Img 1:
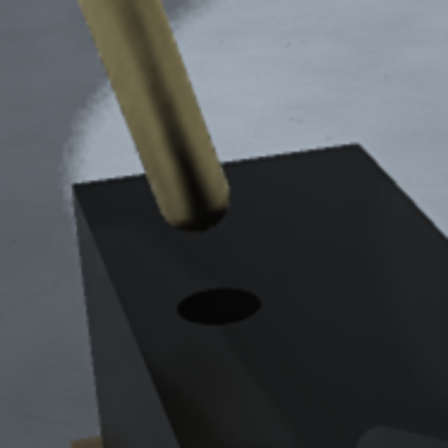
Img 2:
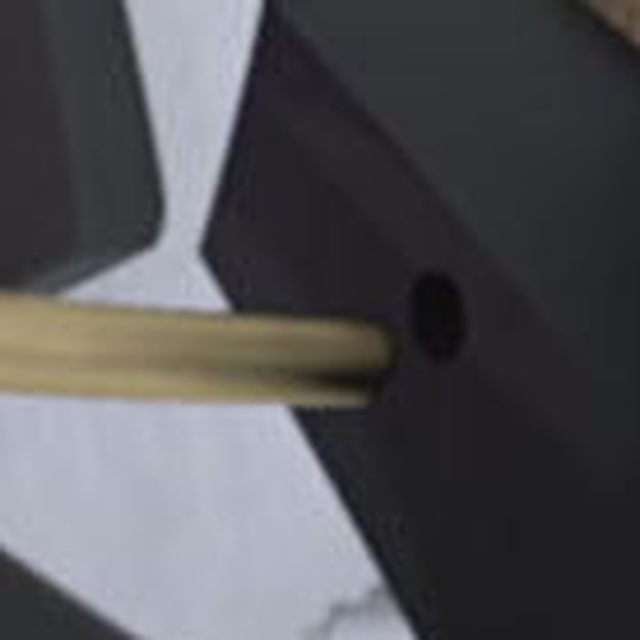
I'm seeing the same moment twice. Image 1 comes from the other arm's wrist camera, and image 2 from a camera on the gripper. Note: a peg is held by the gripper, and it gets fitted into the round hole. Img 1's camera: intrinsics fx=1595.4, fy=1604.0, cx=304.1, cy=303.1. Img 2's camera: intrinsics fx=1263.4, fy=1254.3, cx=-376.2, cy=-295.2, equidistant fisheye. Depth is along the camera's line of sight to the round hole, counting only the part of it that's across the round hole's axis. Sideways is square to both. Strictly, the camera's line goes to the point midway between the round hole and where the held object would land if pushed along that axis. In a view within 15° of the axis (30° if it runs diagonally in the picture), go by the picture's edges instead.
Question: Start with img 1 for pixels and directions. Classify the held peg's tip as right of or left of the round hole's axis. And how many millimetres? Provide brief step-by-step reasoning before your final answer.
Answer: Tip at (204, 226), round hole at (219, 306)
Gap along the axis ≈ 7.9 mm
Pushed straight in, it lands at (210, 293)
Its miss has a component of 7.5 px left
Scale that way ≈ 9.36 px/mm
Offset = 7.5 / 9.36 = 0.8 mm
So: left, 0.8 mm

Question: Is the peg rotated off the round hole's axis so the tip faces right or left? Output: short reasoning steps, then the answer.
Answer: Tip at (204, 226)
20 mm back along its center line: (141, 59)
If it were straight, that would be at (189, 41)
The difference has a component of 48.7 px left
At about 10.06 px/mm, that's 48.7 / 10.06 = 4.8 mm
Its rear end leans asin(4.8 / 20) = 14° that way, so its tip points right
So: right

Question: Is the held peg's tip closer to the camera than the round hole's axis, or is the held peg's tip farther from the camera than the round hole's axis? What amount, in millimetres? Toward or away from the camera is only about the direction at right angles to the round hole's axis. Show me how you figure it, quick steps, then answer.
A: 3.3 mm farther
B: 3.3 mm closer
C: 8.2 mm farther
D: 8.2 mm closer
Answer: Img 1: tip at (204, 226), round hole at (219, 306)
Img 2: tip at (385, 361), round hole at (437, 316)
Let g be the gap along the axis, d the offset away from img 1's camera, and s the offset to the right in img 1
s ≈ -0.8 mm
In img 1 it looks 8.5 mm out along the axis: 0.9 g + 0.43 d = 8.5
In img 2 it looks 2.6 mm across the axis (down is positive): 0.89 d + 0.46 s = 2.6
Solving: g = 7.9 mm, d = 3.3 mm
So: A

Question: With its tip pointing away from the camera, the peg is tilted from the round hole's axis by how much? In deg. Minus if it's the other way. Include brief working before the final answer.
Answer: If it were straight, the peg would be seen about 67° from end-on
It's seen about 61° from end-on
Its rear end leans 67 - 61 = 6° closer to the camera, so its tip points farther from the camera
So: 6
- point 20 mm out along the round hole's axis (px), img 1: (204, 126)
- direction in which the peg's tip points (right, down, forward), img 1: [0.28, 0.80, 0.54]
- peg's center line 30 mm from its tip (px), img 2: (85, 350)
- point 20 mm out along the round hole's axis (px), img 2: (247, 367)
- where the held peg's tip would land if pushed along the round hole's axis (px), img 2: (456, 339)
